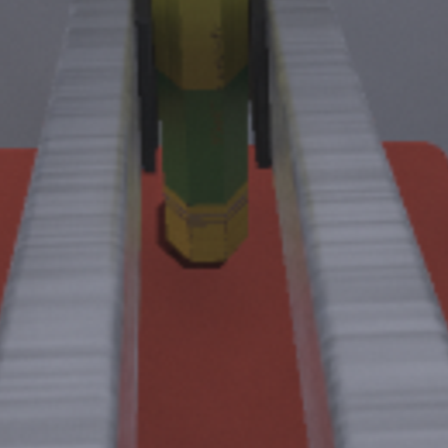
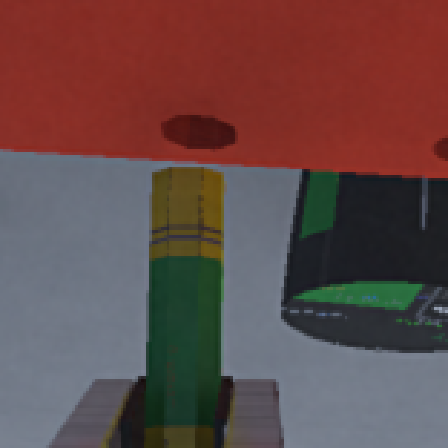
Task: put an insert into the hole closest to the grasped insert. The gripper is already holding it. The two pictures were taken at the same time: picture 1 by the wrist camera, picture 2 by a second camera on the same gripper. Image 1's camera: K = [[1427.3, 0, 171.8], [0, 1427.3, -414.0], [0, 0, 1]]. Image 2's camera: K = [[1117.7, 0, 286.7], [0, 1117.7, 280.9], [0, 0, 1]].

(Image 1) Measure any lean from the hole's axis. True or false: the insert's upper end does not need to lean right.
false
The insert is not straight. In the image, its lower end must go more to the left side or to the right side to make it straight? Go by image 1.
left
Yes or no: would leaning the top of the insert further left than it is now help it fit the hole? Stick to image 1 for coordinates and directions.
no
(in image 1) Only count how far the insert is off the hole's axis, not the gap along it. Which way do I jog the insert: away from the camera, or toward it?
away
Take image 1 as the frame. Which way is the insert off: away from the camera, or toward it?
toward
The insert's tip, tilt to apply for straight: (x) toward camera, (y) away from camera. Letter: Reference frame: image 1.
y
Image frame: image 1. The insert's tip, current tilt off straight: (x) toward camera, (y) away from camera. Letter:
x
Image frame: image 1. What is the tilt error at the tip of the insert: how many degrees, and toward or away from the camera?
5° toward the camera
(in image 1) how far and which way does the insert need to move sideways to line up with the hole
0.9 mm left
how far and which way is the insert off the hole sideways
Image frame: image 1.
0.9 mm right
